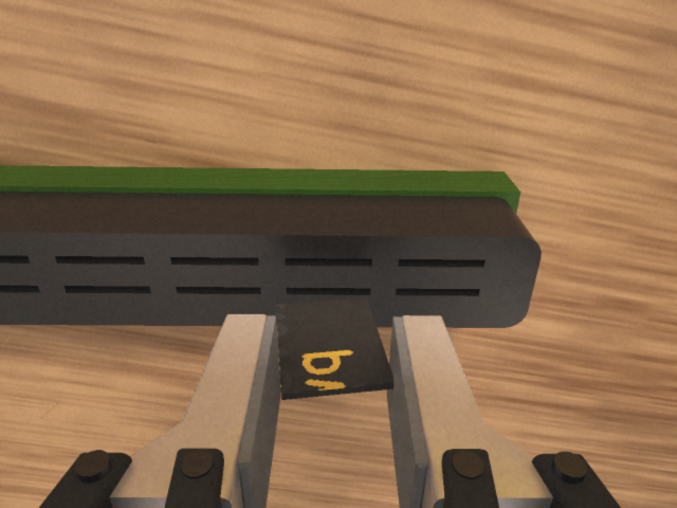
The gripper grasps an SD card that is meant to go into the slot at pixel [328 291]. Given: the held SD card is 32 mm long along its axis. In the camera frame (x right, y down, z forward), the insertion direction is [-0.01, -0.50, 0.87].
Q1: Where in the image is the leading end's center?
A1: (321, 304)

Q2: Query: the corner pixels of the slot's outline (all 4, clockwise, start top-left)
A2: (286, 287), (370, 288), (370, 295), (286, 294)

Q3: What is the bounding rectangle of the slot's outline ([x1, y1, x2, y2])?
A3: [286, 287, 370, 295]

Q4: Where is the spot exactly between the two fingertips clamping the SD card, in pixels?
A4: (334, 356)

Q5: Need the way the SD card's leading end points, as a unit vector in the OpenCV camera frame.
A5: [-0.15, -0.49, 0.86]

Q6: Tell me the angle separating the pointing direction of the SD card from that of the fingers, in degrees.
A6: 8.0

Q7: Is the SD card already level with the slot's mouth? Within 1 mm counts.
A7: No

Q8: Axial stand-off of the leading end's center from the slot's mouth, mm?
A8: 12 mm

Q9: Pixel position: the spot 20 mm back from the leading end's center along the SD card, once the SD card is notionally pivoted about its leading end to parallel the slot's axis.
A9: (319, 354)

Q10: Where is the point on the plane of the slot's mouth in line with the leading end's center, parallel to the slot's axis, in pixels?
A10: (323, 278)

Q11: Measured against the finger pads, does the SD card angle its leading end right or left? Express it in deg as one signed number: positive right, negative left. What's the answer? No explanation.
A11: -8.0

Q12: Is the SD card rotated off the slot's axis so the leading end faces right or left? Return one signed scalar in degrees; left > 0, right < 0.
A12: 8.0

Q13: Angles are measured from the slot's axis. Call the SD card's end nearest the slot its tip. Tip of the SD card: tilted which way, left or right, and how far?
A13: 8.0° to the left

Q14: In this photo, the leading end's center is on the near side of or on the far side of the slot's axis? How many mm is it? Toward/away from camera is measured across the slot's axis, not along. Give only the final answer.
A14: 4 mm to the near side

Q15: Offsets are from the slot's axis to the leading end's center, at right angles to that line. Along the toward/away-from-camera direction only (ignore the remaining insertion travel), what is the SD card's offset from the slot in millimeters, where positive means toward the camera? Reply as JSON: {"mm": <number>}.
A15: {"mm": 4}

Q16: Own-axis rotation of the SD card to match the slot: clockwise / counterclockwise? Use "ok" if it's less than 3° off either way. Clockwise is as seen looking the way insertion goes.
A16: ok

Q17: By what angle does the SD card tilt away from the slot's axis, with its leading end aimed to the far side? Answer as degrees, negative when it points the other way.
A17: 0.7
